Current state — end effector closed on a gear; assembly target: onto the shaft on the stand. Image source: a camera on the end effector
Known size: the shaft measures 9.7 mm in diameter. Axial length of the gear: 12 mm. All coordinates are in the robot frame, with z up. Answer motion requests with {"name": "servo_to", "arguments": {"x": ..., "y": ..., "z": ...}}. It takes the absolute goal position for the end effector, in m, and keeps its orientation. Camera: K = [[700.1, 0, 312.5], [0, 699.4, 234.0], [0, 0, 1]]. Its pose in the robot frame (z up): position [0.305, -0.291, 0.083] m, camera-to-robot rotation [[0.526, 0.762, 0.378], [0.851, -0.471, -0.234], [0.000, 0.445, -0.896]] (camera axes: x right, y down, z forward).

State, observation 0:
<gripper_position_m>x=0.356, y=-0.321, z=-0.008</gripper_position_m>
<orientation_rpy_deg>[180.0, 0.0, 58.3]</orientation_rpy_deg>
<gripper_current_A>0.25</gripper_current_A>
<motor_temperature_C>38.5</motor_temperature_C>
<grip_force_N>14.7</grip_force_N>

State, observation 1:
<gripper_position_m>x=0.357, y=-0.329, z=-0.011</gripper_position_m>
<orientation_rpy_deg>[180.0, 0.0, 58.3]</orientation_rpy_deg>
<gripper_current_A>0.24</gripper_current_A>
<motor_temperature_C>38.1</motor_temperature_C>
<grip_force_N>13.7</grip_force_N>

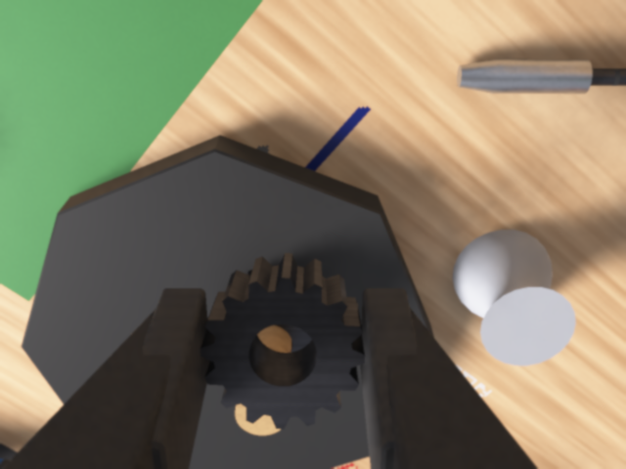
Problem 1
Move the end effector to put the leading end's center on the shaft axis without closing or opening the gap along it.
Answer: {"name": "servo_to", "arguments": {"x": 0.373, "y": -0.345, "z": -0.011}}
